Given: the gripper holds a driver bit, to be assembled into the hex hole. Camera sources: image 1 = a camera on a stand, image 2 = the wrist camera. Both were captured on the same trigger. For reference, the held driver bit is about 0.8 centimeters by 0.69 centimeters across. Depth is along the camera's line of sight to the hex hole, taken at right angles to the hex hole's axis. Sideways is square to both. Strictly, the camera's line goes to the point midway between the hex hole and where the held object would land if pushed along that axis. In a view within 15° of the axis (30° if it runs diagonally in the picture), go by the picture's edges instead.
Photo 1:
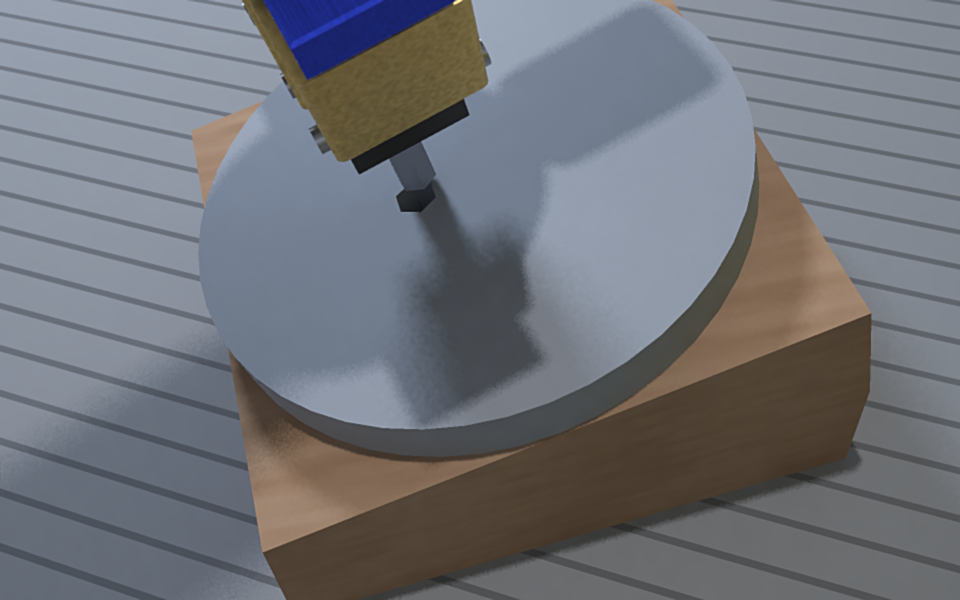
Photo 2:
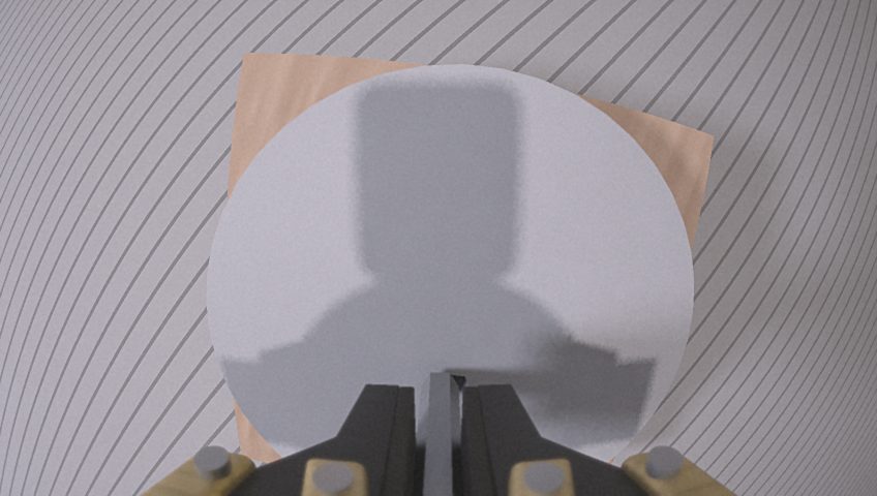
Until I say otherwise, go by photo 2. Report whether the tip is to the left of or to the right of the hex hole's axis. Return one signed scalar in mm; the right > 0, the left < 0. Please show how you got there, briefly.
Tip at (440, 385), hex hole at (452, 389)
Gap along the axis ≈ 1.7 mm
Pushed straight in, it lands at (439, 381)
Its miss has a component of 11.8 px to the left
Scale that way ≈ 4.55 px/mm
Offset = 11.8 / 4.55 = 2.6 mm
Final answer: -2.6

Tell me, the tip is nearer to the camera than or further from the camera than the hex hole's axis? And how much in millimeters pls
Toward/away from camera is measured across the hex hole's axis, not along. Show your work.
Photo 2: tip at (440, 385), hex hole at (452, 389)
Photo 1: tip at (418, 178), hex hole at (415, 197)
Let g be the gap along the axis, d the offset away from photo 2's camera, and s the offset to the right in photo 2
s ≈ -2.6 mm
In photo 2 it looks -1.1 mm out along the axis: 0.56 g + 0.83 d + 0.02 s = -1.1
In photo 1 it looks 3.1 mm out along the axis: 0.69 g - 0.06 d - 0.72 s = 3.1
Solving: g = 1.6 mm, d = -2.3 mm
Final answer: 2.3 mm nearer

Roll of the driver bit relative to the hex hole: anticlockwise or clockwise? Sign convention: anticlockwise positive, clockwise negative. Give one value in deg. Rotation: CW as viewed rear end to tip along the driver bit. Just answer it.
9

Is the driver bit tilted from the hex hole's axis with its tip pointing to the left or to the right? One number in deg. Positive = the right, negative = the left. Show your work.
Tip at (440, 385)
30 mm back along its center line: (438, 487)
If it were straight, that would be at (440, 487)
The difference has a component of 2.4 px to the left
At about 6.56 px/mm, that's 2.4 / 6.56 = 0.4 mm
Its rear end leans asin(0.4 / 30) = 1° that way, so its tip points to the right
Final answer: 1
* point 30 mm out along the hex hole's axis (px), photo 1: (363, 91)
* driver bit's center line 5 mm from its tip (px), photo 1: (410, 161)
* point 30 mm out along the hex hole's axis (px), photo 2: (457, 489)
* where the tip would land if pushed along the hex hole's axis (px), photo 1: (420, 183)

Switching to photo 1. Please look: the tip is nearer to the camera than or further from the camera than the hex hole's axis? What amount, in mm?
2.8 mm further

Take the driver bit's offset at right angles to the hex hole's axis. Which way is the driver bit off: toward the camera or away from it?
Away from the camera, 2.8 mm.

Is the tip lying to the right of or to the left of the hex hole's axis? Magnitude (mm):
2.1 mm right

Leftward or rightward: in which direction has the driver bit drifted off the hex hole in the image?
Rightward
